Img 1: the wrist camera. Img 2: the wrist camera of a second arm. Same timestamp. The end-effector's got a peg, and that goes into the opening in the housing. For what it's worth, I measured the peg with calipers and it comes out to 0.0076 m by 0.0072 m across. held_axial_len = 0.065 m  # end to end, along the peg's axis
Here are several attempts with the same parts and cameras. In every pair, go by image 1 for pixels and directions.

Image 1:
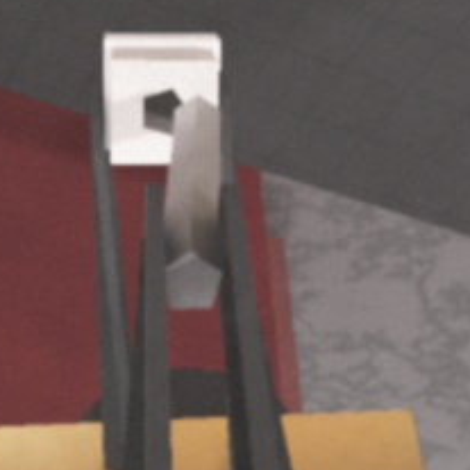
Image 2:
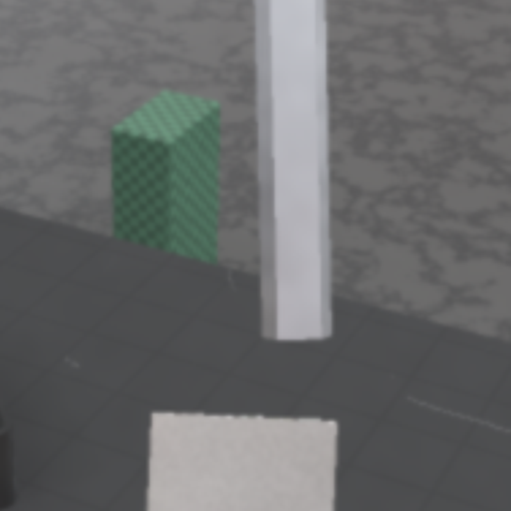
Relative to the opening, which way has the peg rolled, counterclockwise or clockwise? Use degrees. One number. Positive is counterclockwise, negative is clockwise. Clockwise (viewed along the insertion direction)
+20

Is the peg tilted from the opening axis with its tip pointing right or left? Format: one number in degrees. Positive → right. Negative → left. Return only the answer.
+4

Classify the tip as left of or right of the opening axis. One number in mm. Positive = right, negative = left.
+5.4

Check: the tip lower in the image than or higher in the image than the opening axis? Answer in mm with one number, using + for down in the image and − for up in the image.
-1.0

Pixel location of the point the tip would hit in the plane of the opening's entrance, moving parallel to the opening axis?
[195, 106]

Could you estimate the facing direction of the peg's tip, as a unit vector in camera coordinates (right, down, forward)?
[0.05, -0.23, 0.97]

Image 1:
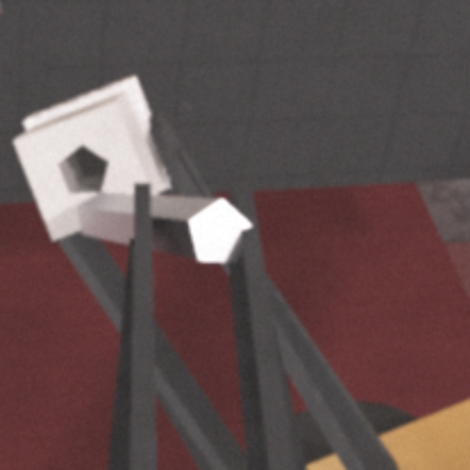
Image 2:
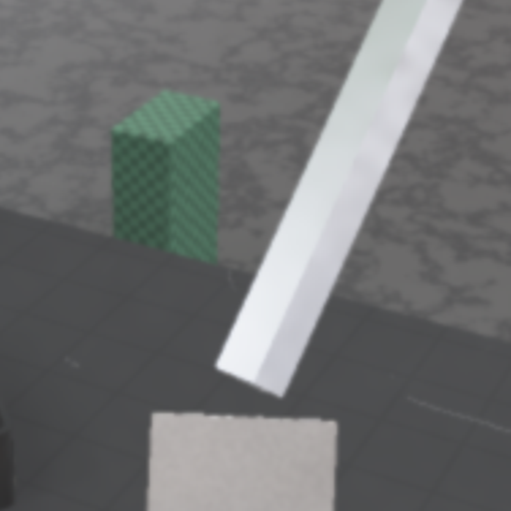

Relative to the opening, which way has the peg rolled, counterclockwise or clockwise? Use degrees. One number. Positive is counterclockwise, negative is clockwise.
-9

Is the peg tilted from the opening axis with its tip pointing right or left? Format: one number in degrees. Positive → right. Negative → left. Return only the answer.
-20

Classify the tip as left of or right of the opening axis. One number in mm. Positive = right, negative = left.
+2.9

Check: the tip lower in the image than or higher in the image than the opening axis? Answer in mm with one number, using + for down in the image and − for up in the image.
+6.9

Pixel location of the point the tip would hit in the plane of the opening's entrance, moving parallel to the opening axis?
[100, 211]

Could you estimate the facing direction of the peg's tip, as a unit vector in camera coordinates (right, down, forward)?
[-0.26, 0.12, 0.96]

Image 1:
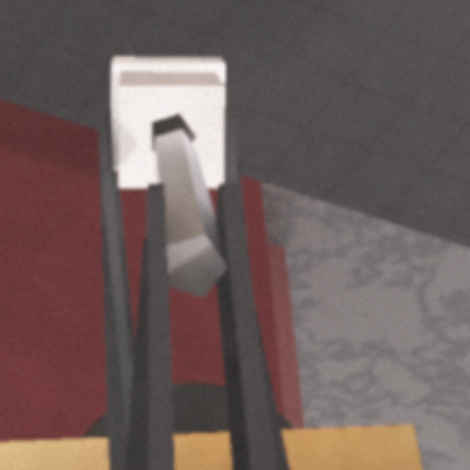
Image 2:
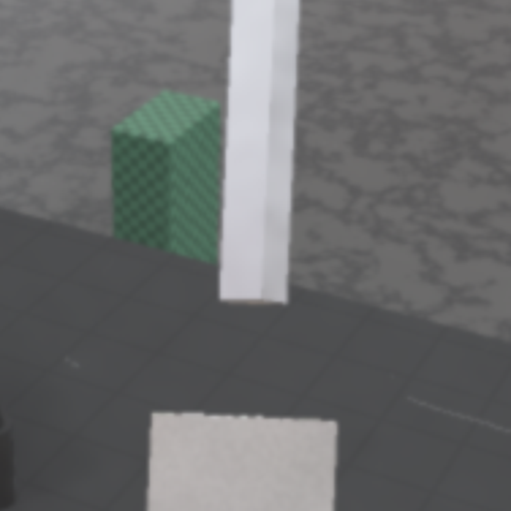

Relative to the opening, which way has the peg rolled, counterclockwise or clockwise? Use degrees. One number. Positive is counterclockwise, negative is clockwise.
0

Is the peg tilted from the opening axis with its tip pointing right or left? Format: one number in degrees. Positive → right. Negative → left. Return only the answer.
0

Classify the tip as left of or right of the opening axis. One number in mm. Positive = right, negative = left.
0.0

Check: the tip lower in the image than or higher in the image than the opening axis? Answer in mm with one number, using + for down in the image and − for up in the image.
0.0

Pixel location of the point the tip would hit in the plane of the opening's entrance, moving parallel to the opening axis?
[171, 136]

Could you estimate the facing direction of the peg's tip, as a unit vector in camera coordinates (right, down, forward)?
[-0.02, -0.10, 0.99]

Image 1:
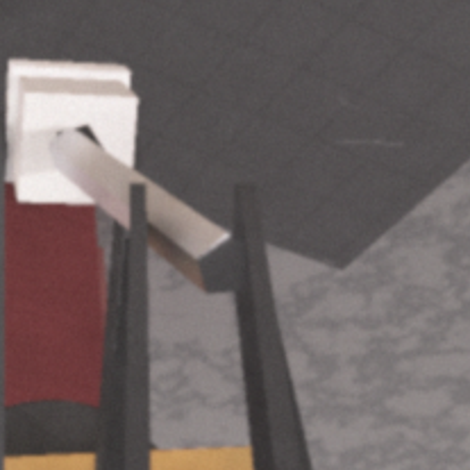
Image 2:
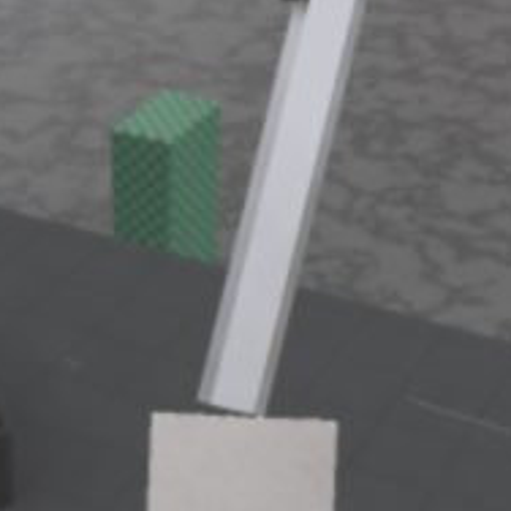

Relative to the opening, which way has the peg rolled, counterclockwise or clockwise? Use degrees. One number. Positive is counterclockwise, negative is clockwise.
+21

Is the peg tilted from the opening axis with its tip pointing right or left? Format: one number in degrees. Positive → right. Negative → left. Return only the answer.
-11

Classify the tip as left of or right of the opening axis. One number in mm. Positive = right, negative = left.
-1.5

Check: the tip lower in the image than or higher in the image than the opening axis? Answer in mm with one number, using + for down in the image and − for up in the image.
-0.2

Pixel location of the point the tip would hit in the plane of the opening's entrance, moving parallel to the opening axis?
[68, 148]

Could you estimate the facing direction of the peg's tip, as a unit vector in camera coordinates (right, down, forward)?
[-0.35, -0.12, 0.93]

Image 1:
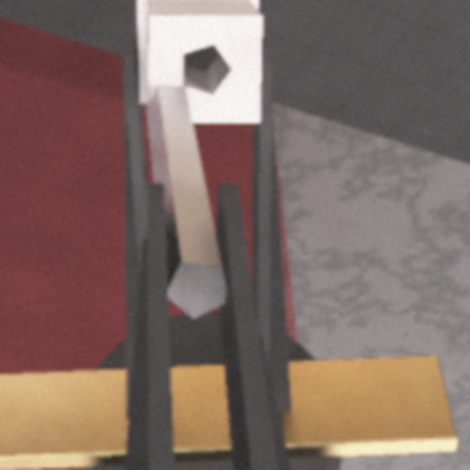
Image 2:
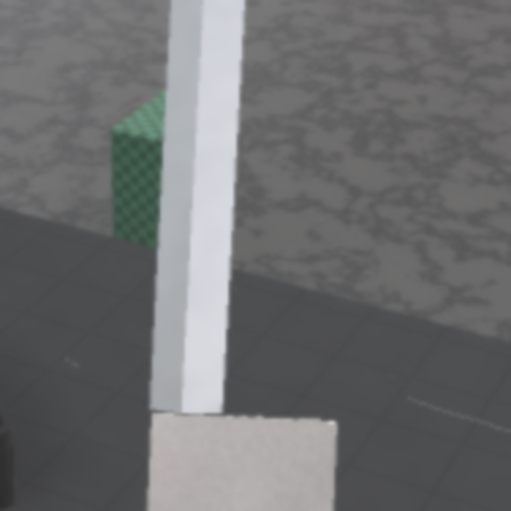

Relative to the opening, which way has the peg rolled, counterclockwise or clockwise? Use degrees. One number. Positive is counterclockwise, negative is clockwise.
-24

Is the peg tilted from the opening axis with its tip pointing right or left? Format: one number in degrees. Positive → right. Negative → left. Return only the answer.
-1

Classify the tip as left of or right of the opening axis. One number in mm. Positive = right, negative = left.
-6.0

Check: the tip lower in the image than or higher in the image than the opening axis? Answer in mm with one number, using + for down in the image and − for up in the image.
+5.7

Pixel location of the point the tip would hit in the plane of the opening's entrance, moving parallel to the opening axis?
[169, 102]

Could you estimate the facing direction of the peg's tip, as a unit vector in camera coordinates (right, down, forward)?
[-0.04, -0.28, 0.96]

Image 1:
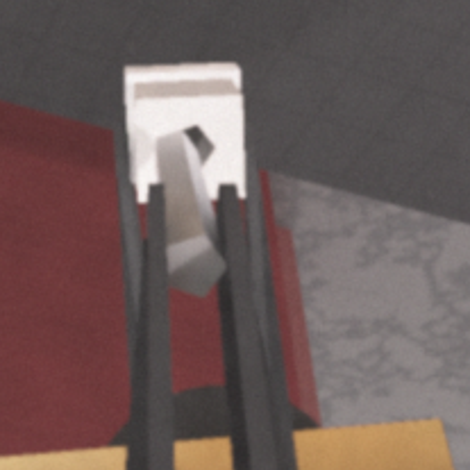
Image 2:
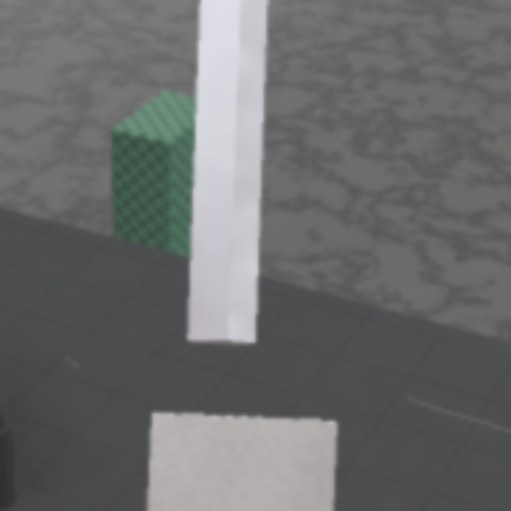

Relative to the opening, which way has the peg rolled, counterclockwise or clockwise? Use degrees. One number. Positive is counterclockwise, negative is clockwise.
-3

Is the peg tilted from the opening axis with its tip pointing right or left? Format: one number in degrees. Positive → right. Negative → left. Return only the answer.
+1

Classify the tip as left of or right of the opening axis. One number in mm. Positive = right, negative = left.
-3.2

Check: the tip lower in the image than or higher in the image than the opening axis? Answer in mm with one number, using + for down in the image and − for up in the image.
-1.4

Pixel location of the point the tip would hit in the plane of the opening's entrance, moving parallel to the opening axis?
[171, 141]

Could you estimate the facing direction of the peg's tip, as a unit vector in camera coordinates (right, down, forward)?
[-0.02, -0.10, 0.99]
